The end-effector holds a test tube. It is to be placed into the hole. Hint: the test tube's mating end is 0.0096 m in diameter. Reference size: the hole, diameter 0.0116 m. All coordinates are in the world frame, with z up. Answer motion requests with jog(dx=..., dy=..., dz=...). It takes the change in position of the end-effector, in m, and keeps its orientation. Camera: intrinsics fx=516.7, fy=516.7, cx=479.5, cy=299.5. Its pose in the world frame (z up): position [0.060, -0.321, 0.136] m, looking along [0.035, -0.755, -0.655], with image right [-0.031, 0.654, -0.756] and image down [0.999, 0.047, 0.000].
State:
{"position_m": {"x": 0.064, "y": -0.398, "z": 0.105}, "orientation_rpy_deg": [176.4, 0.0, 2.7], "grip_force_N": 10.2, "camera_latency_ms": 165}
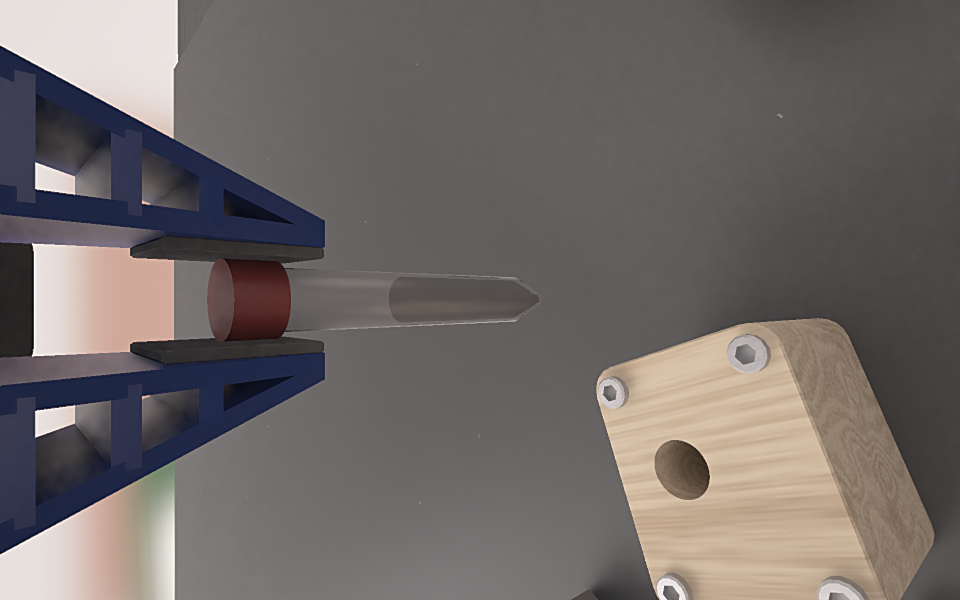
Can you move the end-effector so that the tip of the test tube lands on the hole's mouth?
jog(dx=0.032, dy=0.031, dz=-0.010)
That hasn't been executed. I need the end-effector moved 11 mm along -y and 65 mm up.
jog(dx=0.000, dy=-0.011, dz=0.065)
